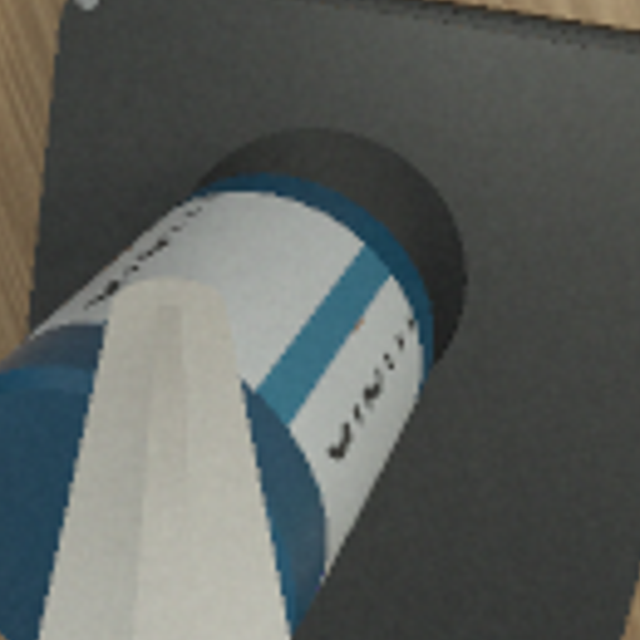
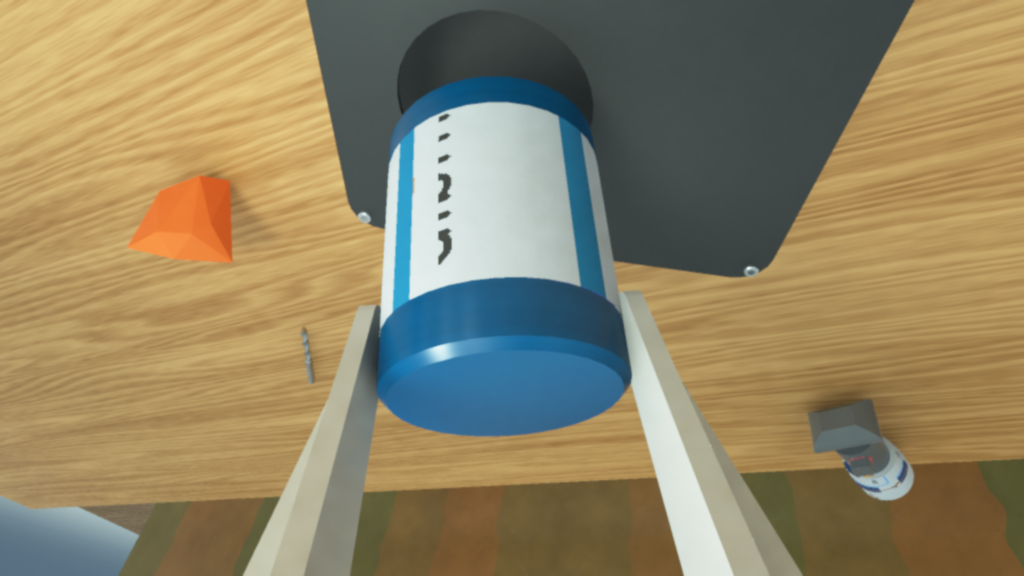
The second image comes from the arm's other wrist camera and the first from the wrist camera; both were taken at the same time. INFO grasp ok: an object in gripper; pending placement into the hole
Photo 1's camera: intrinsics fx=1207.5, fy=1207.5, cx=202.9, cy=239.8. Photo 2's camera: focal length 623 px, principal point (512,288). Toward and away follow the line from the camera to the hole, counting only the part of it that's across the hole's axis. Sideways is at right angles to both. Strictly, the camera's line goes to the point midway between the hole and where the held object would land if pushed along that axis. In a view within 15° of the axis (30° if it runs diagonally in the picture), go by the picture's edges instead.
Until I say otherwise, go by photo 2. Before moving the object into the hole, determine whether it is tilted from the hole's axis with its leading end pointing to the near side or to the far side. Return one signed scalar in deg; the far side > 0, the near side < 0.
-7
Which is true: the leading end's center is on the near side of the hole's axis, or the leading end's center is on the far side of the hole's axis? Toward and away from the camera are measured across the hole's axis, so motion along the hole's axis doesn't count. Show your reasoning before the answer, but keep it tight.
Photo 2: leading end at (492,151), hole at (494,107)
Photo 1: leading end at (287,312), hole at (314,275)
Let g be the gap along the axis, d the offset away from photo 2's camera, and s the offset to the right in photo 2
s ≈ 2.8 mm
In photo 2 it looks 11.1 mm out along the axis: 0.57 g + 0.82 d - 0.01 s = 11.1
In photo 1 it looks -1.1 mm across the axis (right is positive): -0.99 d + 0.12 s = -1.1
Solving: g = 17.4 mm, d = 1.5 mm
So: far side
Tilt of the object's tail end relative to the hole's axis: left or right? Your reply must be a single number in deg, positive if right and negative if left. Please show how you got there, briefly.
Leading end at (492,151)
50 mm back along its center line: (500,311)
If it were straight, that would be at (454,289)
The difference has a component of 52.1 px right
At about 4.39 px/mm, that's 52.1 / 4.39 = 11.9 mm
Its tail end leans asin(11.9 / 50) = 14° that way, so its leading end points left
So: 14
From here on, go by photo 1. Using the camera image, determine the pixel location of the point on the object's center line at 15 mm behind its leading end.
(255,351)
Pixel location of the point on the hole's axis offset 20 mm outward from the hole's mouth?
(297,305)
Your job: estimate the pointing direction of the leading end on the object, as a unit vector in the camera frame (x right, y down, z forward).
[0.41, -0.40, 0.82]
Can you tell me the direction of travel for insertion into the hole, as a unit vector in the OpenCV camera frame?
[0.24, -0.24, 0.94]
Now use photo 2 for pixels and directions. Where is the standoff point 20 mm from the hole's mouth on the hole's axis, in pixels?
(481,150)
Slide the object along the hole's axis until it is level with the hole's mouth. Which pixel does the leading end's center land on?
(502,114)
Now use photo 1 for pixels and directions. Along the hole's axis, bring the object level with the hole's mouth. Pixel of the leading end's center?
(302,285)
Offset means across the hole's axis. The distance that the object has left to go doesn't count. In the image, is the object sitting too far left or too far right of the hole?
Left
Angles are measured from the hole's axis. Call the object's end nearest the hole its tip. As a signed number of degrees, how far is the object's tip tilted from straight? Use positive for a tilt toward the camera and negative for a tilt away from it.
+15°
